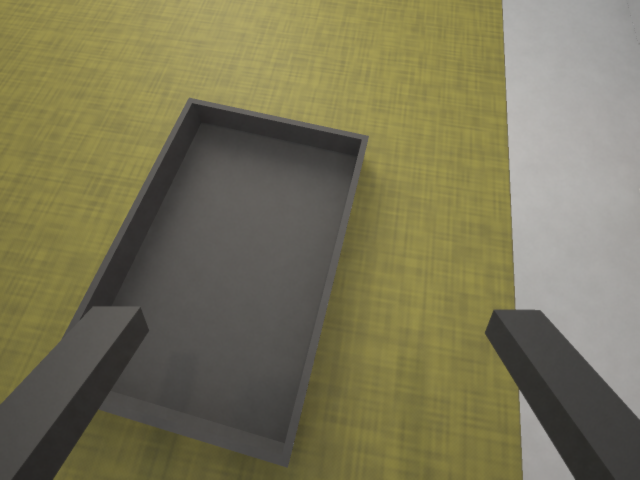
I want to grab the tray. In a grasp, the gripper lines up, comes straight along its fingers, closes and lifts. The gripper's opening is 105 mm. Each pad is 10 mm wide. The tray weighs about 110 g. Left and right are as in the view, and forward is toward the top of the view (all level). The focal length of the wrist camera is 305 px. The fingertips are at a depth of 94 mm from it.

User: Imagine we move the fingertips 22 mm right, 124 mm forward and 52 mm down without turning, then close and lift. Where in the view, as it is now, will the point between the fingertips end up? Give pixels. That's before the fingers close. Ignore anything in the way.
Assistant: (353, 119)

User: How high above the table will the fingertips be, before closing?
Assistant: 38 mm

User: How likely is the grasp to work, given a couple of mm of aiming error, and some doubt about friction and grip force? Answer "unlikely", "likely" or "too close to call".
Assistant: unlikely
